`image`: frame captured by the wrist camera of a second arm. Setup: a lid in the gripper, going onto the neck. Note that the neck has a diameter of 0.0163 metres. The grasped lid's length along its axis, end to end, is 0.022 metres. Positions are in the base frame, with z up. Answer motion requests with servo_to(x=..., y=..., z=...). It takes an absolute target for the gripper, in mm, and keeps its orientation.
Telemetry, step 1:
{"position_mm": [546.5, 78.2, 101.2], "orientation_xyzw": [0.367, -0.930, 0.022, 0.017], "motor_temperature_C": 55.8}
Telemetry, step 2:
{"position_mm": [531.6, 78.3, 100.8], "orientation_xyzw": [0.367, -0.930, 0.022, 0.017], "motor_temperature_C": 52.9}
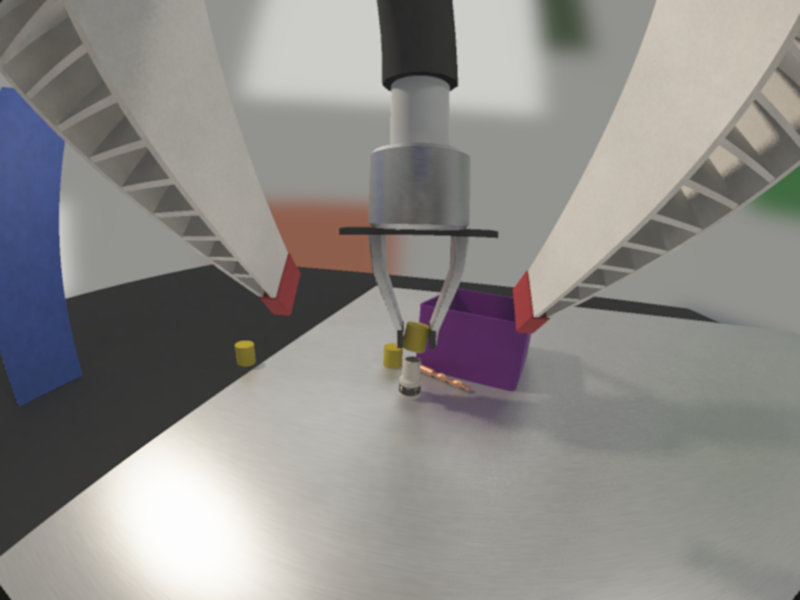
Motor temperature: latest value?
52.9 C

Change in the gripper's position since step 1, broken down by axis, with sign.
[-14.9, 0.1, -0.4]

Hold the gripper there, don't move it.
servo_to(x=531.6, y=78.3, z=100.8)
